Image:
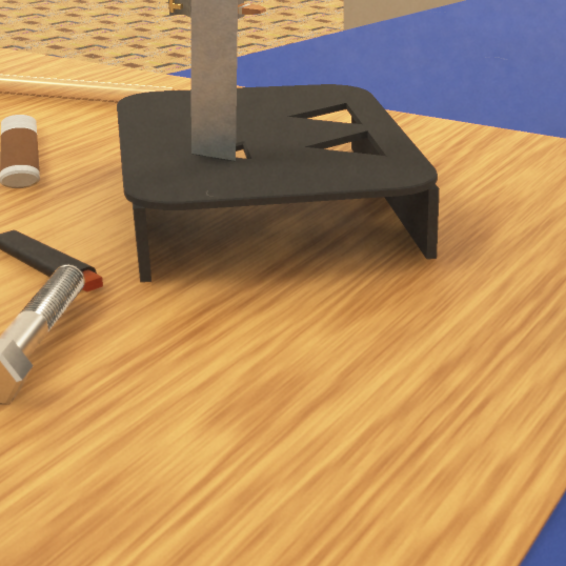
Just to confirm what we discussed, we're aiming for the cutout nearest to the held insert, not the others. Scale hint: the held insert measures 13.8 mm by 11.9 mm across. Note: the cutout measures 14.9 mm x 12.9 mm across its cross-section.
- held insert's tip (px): [219, 154]
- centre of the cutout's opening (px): [231, 150]
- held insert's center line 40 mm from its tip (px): [220, 10]
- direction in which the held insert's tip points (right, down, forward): [-0.08, 0.91, 0.40]
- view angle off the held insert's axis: 74 degrees
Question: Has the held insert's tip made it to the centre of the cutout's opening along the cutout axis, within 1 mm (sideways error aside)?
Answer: yes
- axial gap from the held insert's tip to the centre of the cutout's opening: 0.6 mm
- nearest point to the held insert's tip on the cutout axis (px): [230, 148]
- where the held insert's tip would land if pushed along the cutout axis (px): [219, 157]
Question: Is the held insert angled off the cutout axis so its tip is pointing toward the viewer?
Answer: yes
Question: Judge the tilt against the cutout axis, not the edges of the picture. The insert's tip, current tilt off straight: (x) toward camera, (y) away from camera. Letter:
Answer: x
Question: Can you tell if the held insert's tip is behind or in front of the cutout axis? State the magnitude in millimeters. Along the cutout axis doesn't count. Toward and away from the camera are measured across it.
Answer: in front, 5.5 mm
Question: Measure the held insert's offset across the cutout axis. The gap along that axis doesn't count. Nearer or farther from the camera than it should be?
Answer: nearer
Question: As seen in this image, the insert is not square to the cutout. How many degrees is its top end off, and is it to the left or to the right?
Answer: 3 degrees, to the right
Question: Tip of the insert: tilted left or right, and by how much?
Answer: Left by 3°
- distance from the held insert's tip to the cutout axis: 6.3 mm
